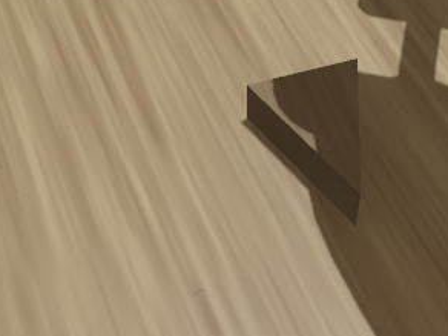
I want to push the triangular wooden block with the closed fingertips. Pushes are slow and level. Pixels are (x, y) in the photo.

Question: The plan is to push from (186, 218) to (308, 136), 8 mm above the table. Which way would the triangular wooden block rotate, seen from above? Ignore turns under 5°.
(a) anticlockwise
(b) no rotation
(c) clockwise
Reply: b
